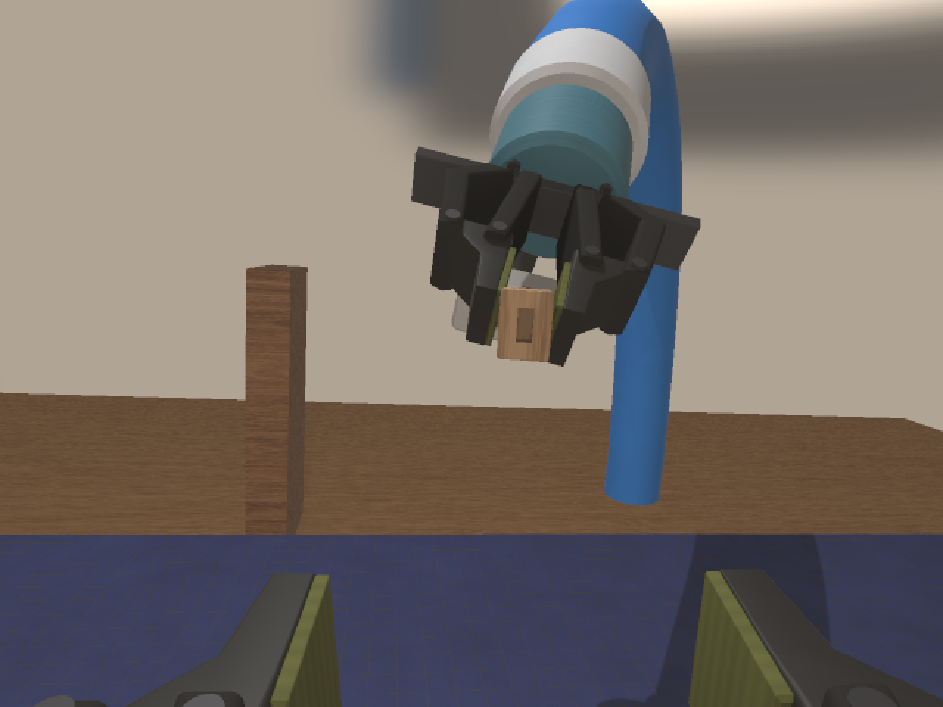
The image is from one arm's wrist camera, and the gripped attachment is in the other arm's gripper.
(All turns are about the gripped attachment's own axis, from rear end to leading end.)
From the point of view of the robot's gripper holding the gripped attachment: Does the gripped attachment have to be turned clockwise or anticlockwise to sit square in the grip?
Anticlockwise
